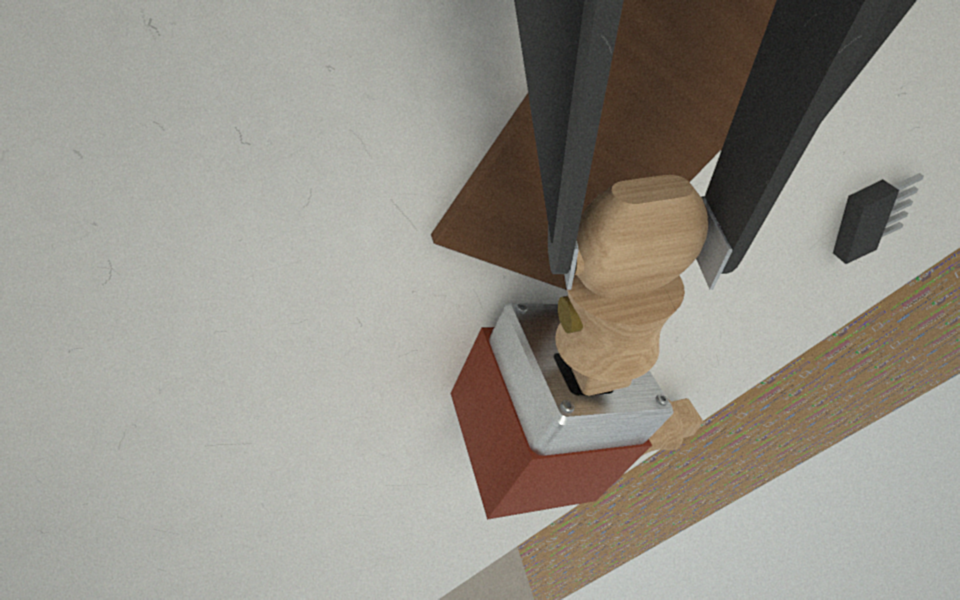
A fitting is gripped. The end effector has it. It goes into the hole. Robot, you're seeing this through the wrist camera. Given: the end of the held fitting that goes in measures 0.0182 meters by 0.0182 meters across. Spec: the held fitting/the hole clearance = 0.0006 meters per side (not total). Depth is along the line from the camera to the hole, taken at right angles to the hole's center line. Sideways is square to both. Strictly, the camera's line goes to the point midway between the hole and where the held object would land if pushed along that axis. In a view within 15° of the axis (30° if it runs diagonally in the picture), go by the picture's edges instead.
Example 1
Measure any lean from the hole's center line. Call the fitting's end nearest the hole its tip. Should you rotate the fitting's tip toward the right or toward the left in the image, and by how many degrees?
Toward the left, 11.8°
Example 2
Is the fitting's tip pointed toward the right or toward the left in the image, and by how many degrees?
Toward the right, 11.8°
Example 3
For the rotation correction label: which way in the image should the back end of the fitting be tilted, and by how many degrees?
Right, 11.8°
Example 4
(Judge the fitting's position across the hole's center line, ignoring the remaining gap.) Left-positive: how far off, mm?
-3.9 mm
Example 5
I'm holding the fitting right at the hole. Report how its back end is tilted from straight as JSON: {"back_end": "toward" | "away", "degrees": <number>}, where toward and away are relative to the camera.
{"back_end": "toward", "degrees": 15.3}
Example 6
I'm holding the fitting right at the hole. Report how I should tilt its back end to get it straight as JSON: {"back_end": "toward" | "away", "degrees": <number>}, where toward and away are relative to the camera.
{"back_end": "away", "degrees": 15.3}
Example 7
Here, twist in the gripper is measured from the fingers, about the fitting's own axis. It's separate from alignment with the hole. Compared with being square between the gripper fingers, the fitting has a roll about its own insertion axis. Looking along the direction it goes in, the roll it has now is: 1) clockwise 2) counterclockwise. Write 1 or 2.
2
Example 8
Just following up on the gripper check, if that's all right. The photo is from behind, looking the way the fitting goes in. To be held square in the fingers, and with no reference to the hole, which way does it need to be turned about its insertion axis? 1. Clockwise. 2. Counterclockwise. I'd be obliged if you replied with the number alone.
1
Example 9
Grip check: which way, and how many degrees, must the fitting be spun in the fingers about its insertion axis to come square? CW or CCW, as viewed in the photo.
CW 13.8°
